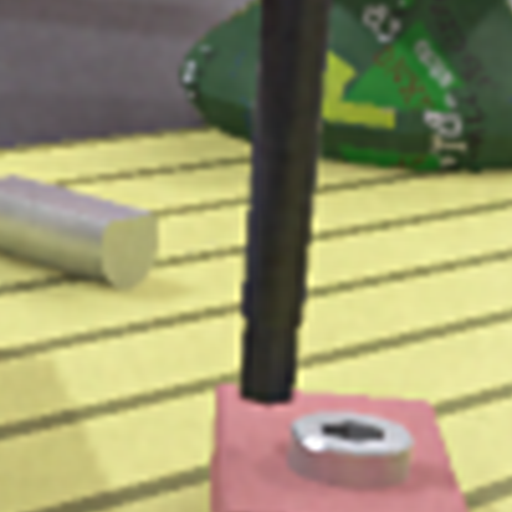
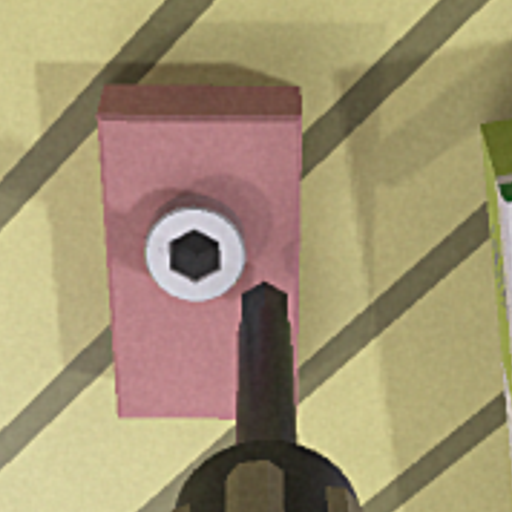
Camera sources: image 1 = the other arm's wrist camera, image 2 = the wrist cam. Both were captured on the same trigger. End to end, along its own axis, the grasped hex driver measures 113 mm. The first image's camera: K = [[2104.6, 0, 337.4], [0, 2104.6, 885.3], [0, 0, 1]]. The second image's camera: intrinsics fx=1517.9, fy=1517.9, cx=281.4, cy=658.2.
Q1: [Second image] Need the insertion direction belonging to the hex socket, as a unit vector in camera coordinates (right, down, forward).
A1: [-0.01, -0.63, 0.77]

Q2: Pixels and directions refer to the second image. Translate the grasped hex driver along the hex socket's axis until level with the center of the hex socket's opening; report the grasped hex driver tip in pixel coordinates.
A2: [264, 300]

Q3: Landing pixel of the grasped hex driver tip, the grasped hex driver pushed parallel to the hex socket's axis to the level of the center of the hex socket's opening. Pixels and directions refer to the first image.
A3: [264, 406]

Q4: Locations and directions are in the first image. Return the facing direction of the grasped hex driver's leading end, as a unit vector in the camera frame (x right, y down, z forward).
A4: [-0.09, 0.83, 0.56]

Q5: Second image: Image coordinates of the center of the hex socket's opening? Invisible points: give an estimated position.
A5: [194, 256]

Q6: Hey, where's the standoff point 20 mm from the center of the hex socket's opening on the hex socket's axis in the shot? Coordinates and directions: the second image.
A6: [189, 318]

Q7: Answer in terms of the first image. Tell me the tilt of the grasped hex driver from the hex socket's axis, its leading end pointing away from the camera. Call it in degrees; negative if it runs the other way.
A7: 4

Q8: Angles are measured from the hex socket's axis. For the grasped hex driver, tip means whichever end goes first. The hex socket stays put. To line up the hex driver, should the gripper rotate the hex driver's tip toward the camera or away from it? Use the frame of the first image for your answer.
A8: Rotate the tip 4° toward the camera.

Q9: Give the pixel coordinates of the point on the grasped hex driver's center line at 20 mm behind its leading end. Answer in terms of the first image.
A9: [278, 233]

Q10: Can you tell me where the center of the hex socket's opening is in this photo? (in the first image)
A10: [352, 431]

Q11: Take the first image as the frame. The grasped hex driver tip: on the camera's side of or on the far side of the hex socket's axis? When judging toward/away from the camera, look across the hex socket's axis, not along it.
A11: Far side

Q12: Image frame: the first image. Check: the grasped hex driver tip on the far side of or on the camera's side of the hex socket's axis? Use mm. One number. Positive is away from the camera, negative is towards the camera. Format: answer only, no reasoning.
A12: 6.2

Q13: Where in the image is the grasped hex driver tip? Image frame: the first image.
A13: [265, 396]

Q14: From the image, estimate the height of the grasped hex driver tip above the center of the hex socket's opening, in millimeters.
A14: 1.2

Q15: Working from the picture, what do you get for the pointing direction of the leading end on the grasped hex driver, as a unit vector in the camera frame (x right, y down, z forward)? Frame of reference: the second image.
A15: [-0.01, -0.58, 0.81]

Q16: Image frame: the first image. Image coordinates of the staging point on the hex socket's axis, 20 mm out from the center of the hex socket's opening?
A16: [369, 263]

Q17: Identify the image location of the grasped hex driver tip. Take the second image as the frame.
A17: [264, 304]

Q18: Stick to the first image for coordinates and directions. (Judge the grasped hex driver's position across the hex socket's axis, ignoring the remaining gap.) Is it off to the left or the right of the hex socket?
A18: left

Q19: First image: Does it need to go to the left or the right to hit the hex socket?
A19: right
